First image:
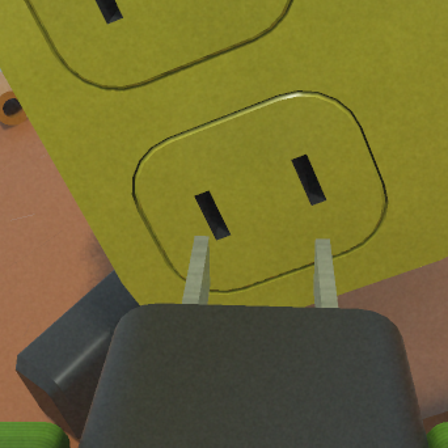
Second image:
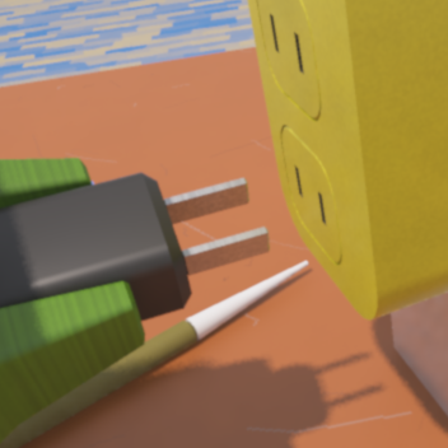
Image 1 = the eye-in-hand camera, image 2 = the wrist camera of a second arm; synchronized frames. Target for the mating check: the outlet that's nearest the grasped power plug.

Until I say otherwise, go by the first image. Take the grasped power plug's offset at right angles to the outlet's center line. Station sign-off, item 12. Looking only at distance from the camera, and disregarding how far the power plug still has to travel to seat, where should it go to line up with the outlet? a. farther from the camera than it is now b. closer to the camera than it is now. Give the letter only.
b

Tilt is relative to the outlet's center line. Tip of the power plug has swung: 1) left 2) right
2

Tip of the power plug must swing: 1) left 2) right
1

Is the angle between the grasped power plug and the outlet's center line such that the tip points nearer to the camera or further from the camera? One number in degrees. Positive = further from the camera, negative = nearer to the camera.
-1

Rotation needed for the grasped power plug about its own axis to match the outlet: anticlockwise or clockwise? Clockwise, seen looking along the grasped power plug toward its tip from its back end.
anticlockwise
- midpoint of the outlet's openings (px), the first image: (260, 198)
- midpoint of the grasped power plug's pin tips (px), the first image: (261, 260)
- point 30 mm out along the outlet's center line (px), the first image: (267, 391)
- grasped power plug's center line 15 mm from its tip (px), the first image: (258, 367)
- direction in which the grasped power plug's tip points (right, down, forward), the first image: [0.04, -0.34, 0.94]
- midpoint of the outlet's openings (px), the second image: (310, 194)
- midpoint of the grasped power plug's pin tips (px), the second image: (257, 214)
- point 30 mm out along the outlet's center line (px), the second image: (161, 240)
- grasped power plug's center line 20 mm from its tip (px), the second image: (156, 242)
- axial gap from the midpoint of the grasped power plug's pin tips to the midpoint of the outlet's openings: 11 mm
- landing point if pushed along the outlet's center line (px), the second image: (309, 198)
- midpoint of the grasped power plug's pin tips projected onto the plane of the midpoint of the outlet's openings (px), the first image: (260, 206)

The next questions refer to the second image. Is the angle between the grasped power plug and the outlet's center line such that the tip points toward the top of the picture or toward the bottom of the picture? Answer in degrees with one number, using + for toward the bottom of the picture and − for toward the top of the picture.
1
